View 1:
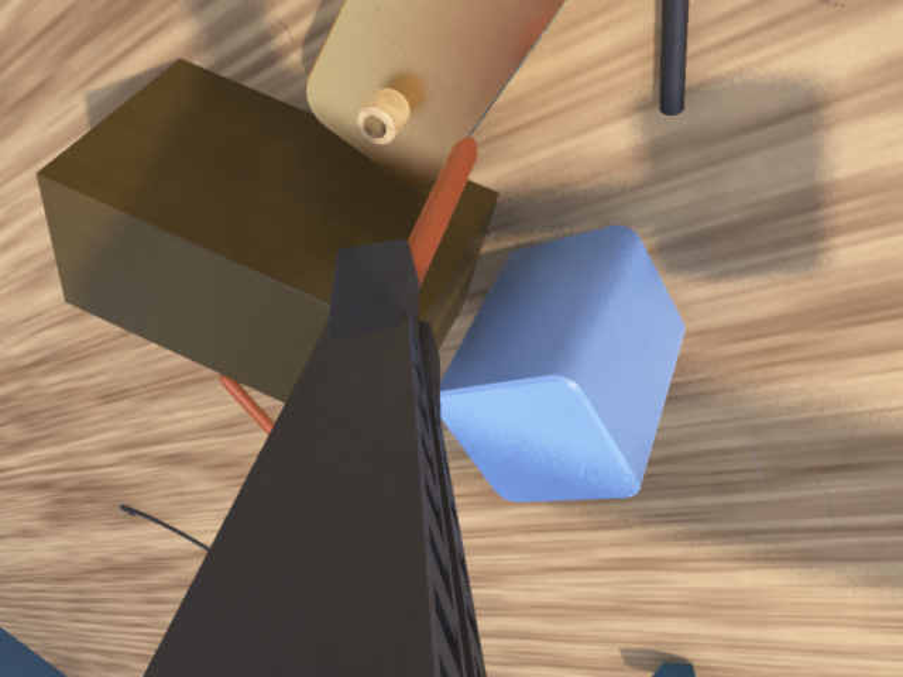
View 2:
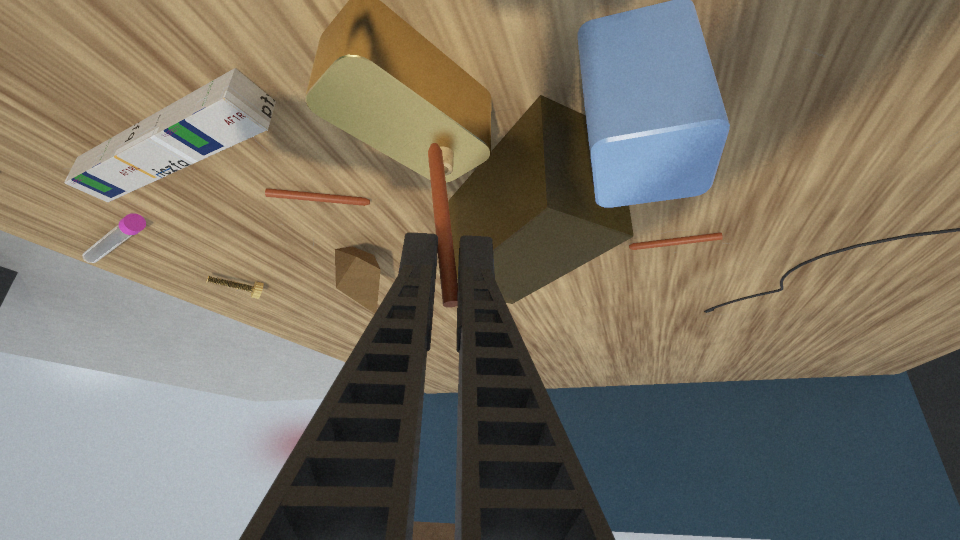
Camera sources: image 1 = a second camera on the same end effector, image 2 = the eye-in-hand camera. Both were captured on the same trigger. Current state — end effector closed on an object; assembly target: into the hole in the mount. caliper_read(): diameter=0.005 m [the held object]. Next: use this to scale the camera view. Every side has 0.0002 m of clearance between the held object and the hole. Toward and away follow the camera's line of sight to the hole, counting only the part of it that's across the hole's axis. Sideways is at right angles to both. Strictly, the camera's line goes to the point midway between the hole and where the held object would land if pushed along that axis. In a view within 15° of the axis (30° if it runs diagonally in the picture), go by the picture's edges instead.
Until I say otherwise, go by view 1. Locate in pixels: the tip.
x=469, y=142
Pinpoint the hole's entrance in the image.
x=374, y=127
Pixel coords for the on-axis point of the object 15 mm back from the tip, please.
x=444, y=197
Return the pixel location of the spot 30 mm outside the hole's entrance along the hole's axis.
x=304, y=211
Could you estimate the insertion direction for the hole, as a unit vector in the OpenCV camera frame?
[0.37, -0.67, 0.65]
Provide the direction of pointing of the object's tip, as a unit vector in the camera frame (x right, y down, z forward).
[0.30, -0.77, 0.56]
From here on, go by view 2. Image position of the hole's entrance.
x=442, y=169
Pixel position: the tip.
x=434, y=145
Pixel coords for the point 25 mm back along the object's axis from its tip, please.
x=440, y=205
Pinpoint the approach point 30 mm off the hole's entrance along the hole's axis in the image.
x=438, y=234
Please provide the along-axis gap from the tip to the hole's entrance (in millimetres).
8.8
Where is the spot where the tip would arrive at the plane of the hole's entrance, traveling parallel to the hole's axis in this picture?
x=435, y=125
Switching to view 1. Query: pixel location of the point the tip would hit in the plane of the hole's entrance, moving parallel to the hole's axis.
x=485, y=118
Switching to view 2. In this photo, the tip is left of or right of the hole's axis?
left
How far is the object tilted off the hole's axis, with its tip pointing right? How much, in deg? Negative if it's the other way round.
-8
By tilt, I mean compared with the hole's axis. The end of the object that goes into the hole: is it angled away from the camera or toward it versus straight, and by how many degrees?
Away from the camera, 2°
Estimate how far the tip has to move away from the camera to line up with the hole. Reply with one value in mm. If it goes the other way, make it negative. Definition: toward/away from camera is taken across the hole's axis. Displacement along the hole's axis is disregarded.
24.8
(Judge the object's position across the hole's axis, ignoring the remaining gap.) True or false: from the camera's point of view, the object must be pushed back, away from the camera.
True
